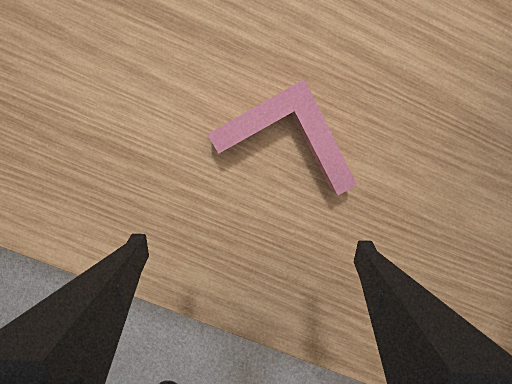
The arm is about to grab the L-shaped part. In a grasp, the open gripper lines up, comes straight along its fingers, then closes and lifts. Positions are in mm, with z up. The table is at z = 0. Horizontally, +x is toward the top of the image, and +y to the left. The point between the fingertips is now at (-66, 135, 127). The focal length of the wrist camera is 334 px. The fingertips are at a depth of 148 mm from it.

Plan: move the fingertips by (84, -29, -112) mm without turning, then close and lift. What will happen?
It slips out as the fingers close.

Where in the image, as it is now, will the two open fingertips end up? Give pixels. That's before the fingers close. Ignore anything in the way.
(230, 75) and (358, 79)
